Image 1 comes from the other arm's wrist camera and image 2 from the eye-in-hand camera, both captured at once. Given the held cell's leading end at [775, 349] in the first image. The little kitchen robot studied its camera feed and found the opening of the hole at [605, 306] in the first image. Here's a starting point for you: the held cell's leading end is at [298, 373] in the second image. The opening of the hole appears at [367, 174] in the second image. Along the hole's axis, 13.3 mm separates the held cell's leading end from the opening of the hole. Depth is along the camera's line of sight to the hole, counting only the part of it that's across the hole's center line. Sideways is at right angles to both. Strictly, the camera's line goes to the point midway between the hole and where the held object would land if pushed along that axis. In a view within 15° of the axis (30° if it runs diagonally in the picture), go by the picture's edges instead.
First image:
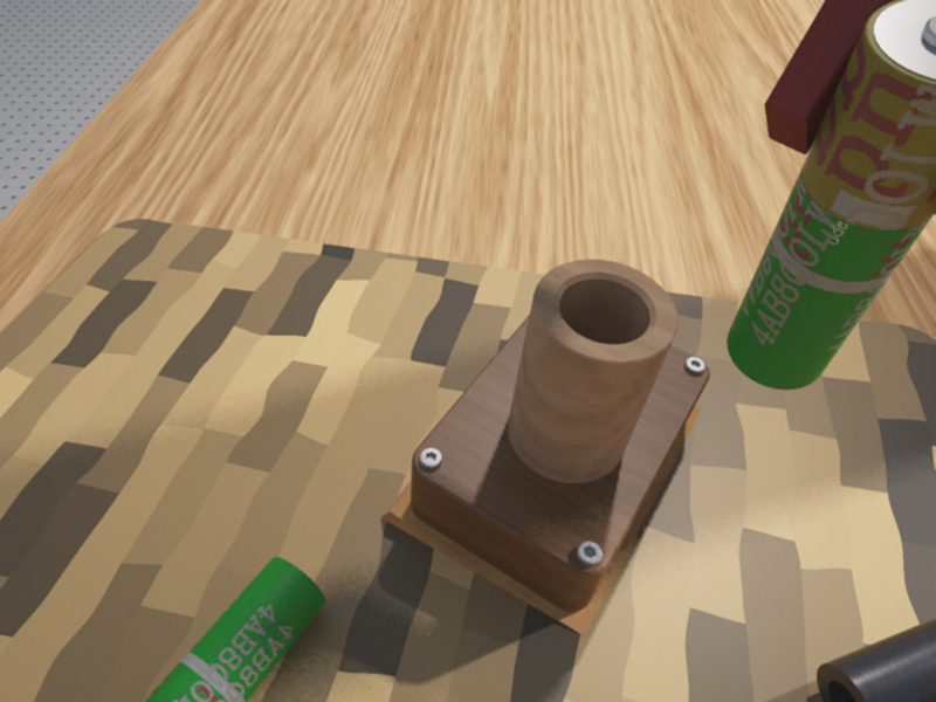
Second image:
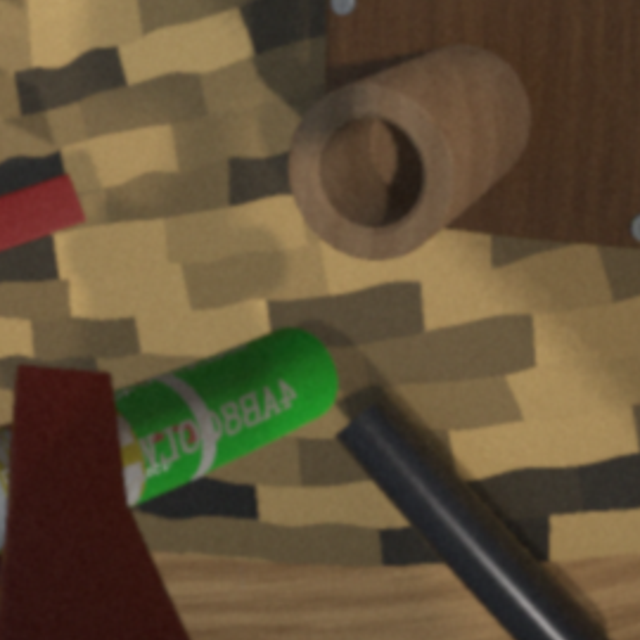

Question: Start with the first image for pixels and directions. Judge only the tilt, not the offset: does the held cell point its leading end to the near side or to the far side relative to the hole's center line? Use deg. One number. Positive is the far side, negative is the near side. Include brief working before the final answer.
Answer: Leading end at [775, 349]
50 mm back along its center line: [892, 142]
If it were straight, that would be at [921, 112]
The difference has a component of 30.9 px to the near side
At about 3.4 px/mm, that's 30.9 / 3.4 = 9.1 mm
Its tail end leans asin(9.1 / 50) = 10° that way, so its leading end points to the far side
=> 10
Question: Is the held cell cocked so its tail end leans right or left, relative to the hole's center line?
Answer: left
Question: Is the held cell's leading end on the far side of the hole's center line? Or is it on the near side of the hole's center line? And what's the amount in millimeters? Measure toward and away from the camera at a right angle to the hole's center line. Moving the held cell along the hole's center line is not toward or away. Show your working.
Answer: The first image: leading end at [775, 349], hole at [605, 306]
The second image: leading end at [298, 373], hole at [367, 174]
Let g be the gap along the axis, d the offset away from the first image's camera, and s the offset to the right in the first image
s ≈ 34.5 mm
In the first image it looks 1.3 mm out along the axis: 0.73 g + 0.68 d - 0.1 s = 1.3
In the second image it looks 27.1 mm out along the axis: 0.49 g - 0.76 d + 0.44 s = 27.1
Solving: g = 13.2 mm, d = -7.2 mm
=> 7.2 mm to the near side
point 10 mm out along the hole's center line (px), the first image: [616, 274]
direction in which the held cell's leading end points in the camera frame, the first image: [0.06, 0.55, 0.84]
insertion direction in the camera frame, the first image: [-0.07, 0.65, 0.75]
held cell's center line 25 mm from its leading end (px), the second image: [194, 418]
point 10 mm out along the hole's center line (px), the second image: [341, 189]
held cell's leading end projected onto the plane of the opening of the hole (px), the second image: [333, 345]
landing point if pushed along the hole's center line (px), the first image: [749, 392]
